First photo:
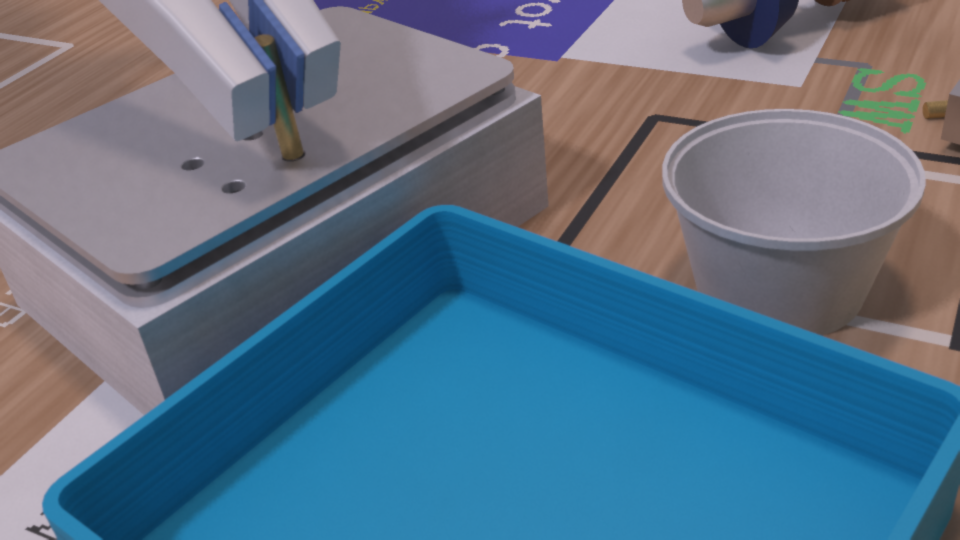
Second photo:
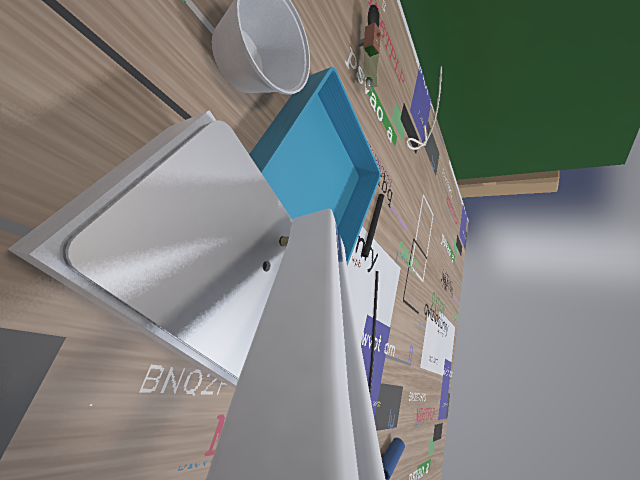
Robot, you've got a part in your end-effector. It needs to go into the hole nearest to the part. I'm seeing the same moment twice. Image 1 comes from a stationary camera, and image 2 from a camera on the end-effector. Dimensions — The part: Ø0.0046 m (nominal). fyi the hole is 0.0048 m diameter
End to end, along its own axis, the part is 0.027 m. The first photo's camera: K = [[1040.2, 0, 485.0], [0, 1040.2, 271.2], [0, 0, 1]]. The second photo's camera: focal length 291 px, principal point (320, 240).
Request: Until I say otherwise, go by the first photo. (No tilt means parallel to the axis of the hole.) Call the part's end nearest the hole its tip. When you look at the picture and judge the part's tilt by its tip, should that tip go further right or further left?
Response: The tip should go further left.
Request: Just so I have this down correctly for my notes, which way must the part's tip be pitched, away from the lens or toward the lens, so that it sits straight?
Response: Toward
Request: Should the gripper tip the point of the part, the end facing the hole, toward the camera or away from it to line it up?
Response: Toward the camera
